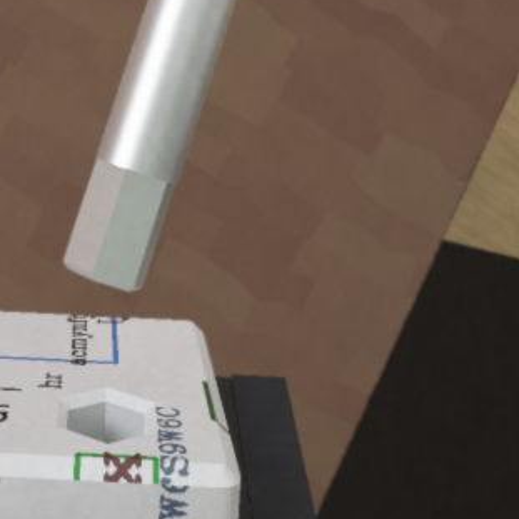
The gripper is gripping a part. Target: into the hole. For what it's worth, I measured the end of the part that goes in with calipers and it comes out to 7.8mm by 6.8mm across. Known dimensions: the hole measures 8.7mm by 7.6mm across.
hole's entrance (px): (107, 413)
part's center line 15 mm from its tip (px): (153, 119)
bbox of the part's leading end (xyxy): [68, 267, 134, 291]
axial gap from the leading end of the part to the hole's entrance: 14.8 mm
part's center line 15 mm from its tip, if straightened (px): (109, 114)
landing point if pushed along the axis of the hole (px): (93, 438)

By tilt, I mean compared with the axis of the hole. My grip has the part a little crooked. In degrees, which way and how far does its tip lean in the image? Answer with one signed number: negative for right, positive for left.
15.5°

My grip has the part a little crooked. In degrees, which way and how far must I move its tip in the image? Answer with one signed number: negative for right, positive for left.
-15.5°

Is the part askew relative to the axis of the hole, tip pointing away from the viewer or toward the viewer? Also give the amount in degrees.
14.5 degrees toward

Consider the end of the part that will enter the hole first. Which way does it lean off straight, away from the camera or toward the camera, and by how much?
Toward the camera, 14.5°

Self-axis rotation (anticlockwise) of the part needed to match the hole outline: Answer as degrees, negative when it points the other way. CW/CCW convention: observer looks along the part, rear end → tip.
18.4

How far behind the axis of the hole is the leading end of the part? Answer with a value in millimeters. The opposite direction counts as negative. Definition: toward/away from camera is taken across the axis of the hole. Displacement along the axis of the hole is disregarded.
-4.6

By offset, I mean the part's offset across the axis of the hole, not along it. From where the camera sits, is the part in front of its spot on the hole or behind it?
in front
